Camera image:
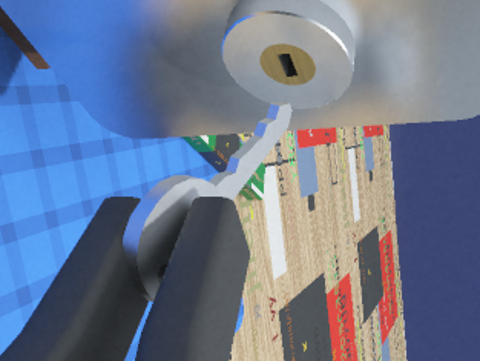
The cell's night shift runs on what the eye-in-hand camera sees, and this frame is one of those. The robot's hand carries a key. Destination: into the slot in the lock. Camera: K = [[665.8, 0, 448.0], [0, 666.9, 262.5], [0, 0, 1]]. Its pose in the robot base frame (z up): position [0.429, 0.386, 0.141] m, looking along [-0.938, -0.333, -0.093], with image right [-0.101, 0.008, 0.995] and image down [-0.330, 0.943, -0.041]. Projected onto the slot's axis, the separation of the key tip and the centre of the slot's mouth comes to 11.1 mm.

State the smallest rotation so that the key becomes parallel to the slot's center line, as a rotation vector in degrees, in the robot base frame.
[20, -4, 6]
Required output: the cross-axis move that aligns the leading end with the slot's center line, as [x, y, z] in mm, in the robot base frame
[1.1, -0.2, -0.8]
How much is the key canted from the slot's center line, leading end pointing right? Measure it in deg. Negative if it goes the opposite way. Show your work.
Leading end at [286, 106]
50 mm back along its center line: [144, 289]
If it were straight, that would be at [249, 317]
The difference has a component of 110.0 px left
At about 5.99 px/mm, that's 110.0 / 5.99 = 18.4 mm
Its tail end leans asin(18.4 / 50) = 22° that way, so its leading end points right
So: 22
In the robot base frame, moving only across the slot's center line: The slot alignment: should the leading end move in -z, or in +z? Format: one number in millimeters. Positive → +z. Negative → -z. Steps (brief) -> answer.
Move right ≈ -1.1 mm, along [-0.41, 0.08, 0.91]
Move away from the camera ≈ -0.7 mm, along [-0.89, 0.16, -0.42]
z: -1.1 × 0.91 + -0.7 × -0.42 = -0.7 mm
So: -0.7
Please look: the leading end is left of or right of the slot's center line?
Right
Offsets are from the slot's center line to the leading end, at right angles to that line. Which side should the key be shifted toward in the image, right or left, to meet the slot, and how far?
Left, 1.1 mm
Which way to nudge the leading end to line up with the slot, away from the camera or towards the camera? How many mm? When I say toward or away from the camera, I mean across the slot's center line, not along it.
Towards, 0.7 mm
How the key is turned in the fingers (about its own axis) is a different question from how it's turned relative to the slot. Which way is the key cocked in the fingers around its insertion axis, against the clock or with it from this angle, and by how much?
Against the clock, 7°
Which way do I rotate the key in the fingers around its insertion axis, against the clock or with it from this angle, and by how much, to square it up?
With the clock, 7°
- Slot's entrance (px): [288, 65]
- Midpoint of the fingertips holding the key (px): [179, 229]
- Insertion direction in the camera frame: [0.01, -0.87, 0.50]
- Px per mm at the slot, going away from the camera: 3.3
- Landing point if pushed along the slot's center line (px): [292, 68]
